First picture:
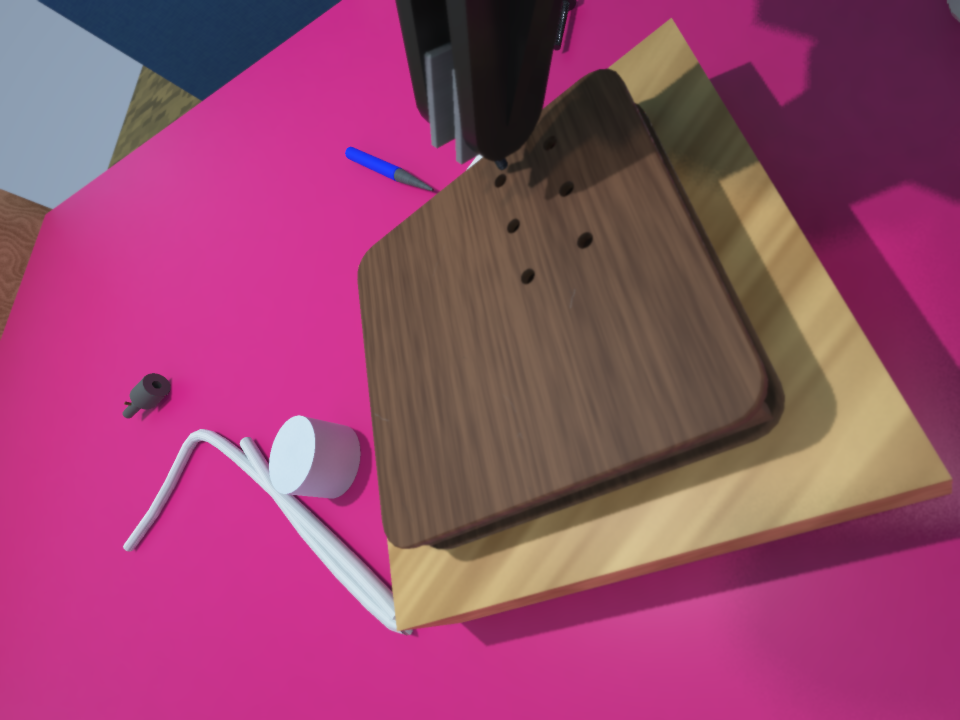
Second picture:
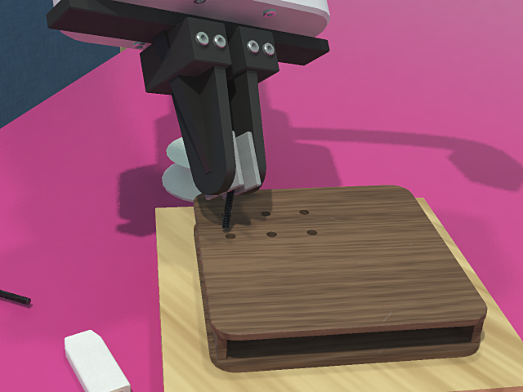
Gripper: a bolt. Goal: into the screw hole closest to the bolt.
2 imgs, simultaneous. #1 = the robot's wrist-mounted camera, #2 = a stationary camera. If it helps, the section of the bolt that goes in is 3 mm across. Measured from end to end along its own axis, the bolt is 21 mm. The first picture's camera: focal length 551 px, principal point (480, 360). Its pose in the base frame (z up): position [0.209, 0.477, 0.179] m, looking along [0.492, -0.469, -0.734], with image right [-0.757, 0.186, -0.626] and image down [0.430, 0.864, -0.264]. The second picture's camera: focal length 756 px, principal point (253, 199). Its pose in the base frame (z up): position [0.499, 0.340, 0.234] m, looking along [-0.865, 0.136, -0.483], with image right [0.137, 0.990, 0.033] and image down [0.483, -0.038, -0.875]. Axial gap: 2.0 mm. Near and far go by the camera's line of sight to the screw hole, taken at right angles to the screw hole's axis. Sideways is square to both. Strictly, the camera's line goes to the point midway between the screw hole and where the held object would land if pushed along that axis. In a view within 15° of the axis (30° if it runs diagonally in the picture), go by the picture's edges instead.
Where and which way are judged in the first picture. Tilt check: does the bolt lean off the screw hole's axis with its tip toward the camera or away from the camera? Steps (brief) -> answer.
Tip at (502, 165)
10 mm back along its center line: (490, 142)
If it were straight, that would be at (478, 144)
The difference has a component of 6.4 px toward the camera
At about 2.49 px/mm, that's 6.4 / 2.49 = 2.6 mm
Its rear end leans asin(2.6 / 10) = 15° that way, so its tip points away from the camera
Answer: Away
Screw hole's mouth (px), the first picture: (500, 180)
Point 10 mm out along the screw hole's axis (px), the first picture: (476, 160)
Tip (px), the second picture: (225, 228)
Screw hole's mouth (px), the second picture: (230, 236)
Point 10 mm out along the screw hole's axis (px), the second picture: (231, 213)
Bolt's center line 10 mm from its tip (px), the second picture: (229, 202)
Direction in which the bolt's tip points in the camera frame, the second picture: [-0.15, 0.97, 0.19]
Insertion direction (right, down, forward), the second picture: [-0.03, 0.87, 0.48]
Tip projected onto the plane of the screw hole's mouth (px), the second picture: (225, 232)
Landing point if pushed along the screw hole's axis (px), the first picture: (507, 169)
